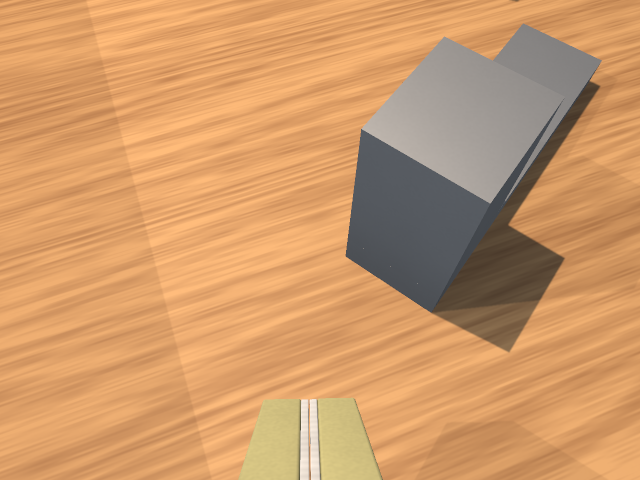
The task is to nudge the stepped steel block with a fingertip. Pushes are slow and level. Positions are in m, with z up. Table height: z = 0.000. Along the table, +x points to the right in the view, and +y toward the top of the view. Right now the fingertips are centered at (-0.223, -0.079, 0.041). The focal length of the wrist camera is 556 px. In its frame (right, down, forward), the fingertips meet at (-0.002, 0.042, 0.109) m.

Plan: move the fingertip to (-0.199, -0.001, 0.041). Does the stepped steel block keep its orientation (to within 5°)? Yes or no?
No
